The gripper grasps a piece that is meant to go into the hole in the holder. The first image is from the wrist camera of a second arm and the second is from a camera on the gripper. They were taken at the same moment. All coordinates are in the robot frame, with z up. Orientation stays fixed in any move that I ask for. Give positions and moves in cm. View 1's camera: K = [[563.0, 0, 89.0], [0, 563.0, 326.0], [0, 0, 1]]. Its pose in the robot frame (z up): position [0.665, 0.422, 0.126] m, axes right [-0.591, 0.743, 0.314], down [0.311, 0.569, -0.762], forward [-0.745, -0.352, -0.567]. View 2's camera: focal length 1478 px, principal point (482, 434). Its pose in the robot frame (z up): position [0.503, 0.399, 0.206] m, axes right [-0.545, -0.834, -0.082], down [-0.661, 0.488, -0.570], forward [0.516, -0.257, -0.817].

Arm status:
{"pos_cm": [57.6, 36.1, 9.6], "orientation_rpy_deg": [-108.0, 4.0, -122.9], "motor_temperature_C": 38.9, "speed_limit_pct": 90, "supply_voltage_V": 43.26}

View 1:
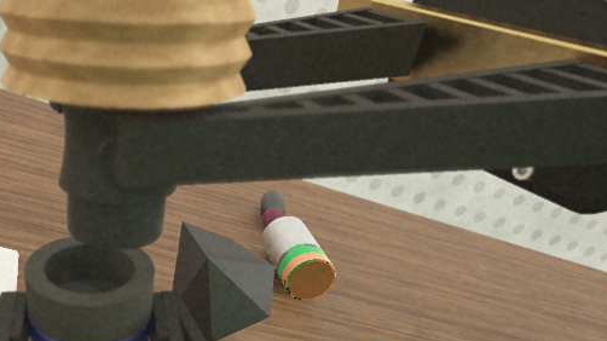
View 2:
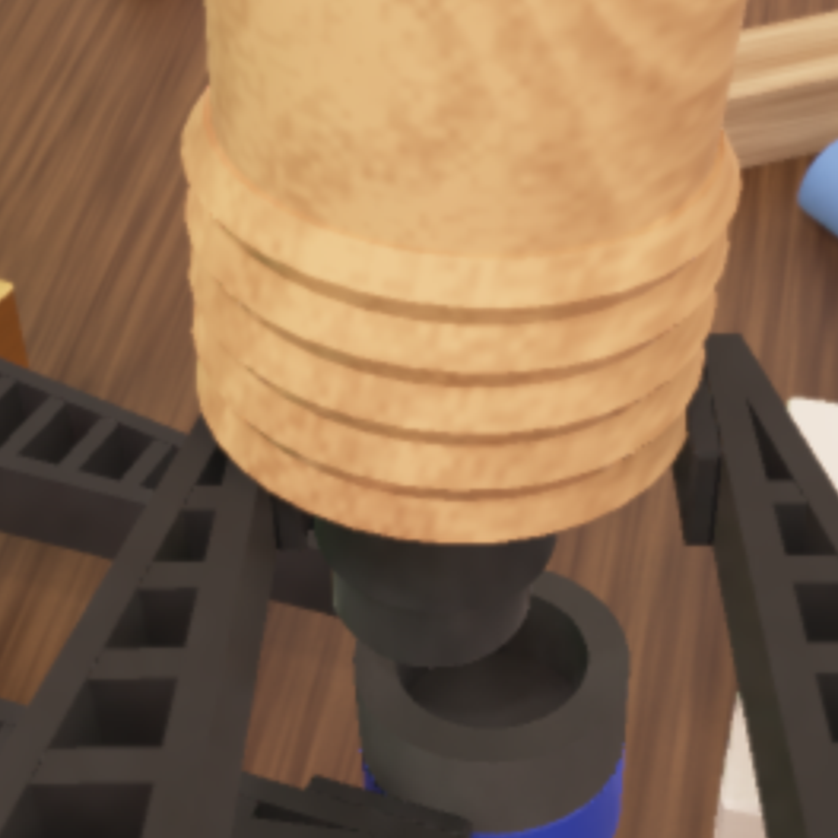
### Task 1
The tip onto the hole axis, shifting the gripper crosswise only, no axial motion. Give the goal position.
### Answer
[57.6, 35.4, 9.5]
